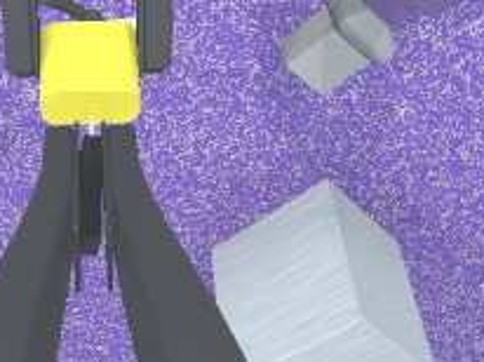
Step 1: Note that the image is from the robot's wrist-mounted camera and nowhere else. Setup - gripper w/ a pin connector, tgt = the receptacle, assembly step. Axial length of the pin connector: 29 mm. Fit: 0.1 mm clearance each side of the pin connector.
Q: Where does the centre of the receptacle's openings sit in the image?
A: x=94, y=107
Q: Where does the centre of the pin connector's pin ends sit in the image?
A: x=91, y=120
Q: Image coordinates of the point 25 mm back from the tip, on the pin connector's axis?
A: x=90, y=227
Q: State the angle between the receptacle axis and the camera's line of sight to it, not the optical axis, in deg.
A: 60°
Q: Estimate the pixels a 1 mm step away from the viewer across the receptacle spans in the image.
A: 2.6
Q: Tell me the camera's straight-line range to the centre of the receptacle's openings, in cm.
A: 19.2 cm
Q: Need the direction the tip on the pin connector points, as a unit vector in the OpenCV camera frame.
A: [0.00, -0.79, 0.62]
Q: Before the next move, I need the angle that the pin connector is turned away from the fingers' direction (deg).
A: 27°
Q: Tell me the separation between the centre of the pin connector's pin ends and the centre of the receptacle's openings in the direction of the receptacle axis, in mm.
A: 2.3 mm
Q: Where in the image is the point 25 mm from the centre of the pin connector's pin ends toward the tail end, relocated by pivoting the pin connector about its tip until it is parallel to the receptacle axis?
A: x=94, y=239
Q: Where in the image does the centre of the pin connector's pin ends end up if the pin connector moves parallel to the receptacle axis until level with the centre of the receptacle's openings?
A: x=91, y=110
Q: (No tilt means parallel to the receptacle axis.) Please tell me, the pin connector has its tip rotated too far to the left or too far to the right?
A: Too far to the right.
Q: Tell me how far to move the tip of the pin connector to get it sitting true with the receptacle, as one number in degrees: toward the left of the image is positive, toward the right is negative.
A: 2°
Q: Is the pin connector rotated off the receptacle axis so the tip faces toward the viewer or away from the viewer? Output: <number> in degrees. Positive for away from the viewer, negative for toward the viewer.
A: +11
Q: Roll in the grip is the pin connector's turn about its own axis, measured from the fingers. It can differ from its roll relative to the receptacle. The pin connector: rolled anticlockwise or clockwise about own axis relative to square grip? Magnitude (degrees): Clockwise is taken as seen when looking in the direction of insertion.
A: Can't tell exactly from this view: somewhere between 39° clockwise and 26° anticlockwise. I'd look again from closer, or from another side.
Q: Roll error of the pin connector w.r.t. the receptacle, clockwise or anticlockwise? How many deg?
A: Hard to tell from this view: somewhere between 45° clockwise and 20° anticlockwise. A closer look or another angle would help.
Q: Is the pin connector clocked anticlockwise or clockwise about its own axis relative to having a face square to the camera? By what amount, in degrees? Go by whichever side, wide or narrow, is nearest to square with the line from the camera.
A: Can't tell exactly from this view: somewhere between 53° clockwise and 11° anticlockwise. A closer look or another angle would help.
